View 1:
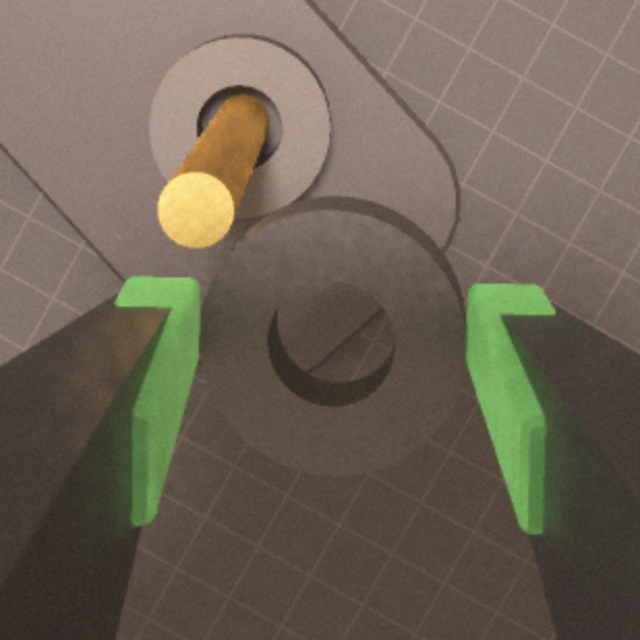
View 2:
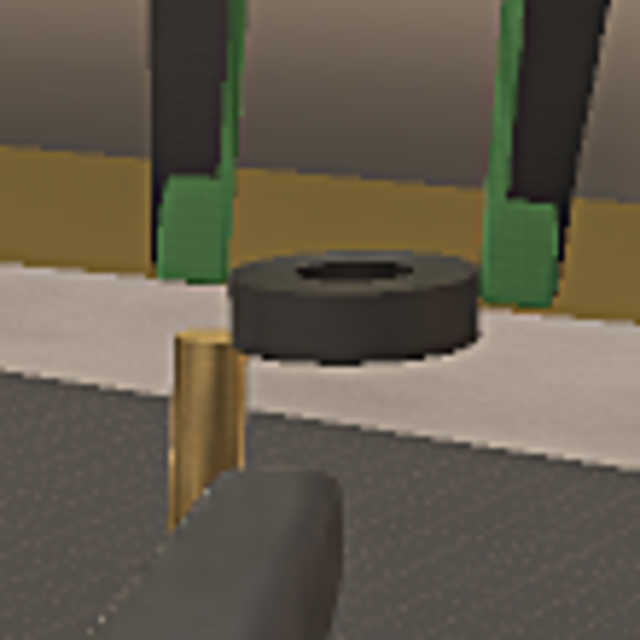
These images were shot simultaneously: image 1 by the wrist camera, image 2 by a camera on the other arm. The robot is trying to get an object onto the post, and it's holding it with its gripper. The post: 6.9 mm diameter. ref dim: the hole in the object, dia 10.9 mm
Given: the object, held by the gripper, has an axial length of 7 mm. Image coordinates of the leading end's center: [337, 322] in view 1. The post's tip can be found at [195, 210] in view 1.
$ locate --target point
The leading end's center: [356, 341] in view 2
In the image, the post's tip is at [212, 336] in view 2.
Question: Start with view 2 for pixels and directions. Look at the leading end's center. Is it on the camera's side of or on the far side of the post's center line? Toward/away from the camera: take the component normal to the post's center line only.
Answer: Camera's side
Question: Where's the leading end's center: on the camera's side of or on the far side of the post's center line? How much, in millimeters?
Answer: Camera's side, 9.3 mm
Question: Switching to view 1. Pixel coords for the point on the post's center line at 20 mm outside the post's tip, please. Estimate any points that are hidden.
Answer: [167, 263]
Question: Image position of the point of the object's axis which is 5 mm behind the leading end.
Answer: [332, 338]
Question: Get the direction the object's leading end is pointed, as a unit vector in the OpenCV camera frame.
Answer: [0.11, -0.05, 0.99]
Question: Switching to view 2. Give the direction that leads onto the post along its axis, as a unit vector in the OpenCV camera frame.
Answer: [-0.07, 0.98, 0.17]
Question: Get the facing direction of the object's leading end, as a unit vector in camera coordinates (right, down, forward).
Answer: [0.01, 0.98, 0.18]
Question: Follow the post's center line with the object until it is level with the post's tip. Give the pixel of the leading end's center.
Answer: [354, 362]
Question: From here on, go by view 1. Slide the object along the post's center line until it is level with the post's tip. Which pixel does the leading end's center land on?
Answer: [337, 315]
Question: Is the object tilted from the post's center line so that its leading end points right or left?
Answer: Right
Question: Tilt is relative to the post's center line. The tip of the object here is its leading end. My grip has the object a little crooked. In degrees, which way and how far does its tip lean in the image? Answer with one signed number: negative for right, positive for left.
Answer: -4°
